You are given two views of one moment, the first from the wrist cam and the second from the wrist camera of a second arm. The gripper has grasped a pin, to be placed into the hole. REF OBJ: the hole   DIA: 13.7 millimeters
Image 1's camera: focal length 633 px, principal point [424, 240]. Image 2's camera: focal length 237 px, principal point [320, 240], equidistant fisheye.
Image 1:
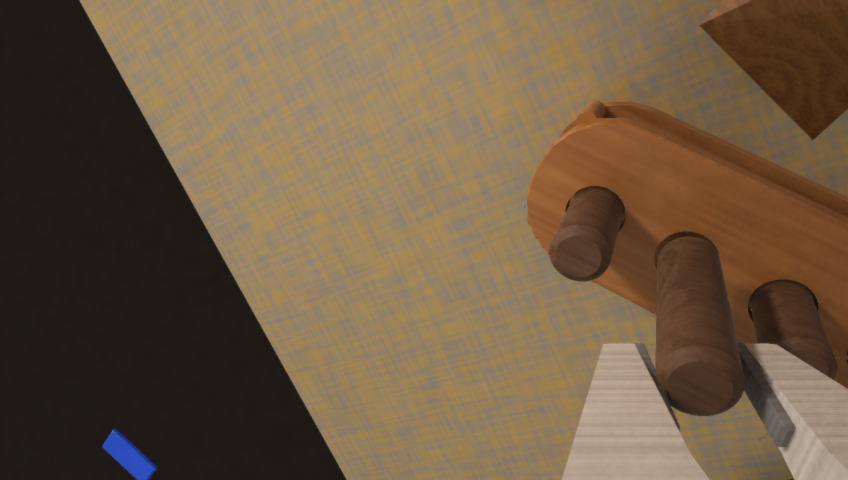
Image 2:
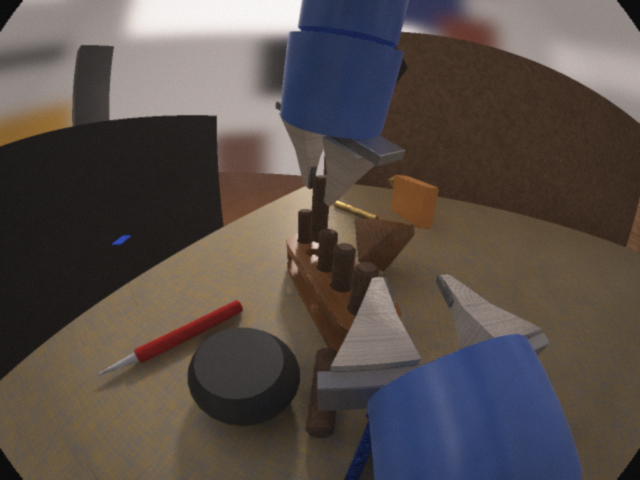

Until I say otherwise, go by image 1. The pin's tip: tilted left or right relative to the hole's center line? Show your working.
Tip at [687, 260]
30 mm back along its center line: [694, 329]
If it were straight, that would be at [687, 328]
The difference has a component of 6.4 px right
At about 6.33 px/mm, that's 6.4 / 6.33 = 1.0 mm
Its tail end leans asin(1.0 / 30) = 2° that way, so its tip points left
Final answer: left

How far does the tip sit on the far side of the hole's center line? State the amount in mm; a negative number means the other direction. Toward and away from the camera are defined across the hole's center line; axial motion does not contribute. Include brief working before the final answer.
Image 1: tip at [687, 260], hole at [686, 259]
Image 2: tip at [318, 240], hole at [314, 252]
Let g be the gap along the axis, d the offset away from image 1's camera, and s the offset to the right in image 1
s ≈ 0.4 mm
In image 1 it looks 0.2 mm out along the axis: 0.39 g + 0.92 d = 0.2
In image 2 it looks 9.0 mm out along the axis: 0.89 g - 0.36 d - 0.29 s = 9.0
Solving: g = 8.8 mm, d = -3.5 mm
Final answer: -3.5
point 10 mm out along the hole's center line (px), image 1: [686, 277]
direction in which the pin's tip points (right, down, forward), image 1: [0.33, -0.36, 0.87]
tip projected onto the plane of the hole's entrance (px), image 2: [318, 251]
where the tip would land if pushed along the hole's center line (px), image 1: [687, 245]
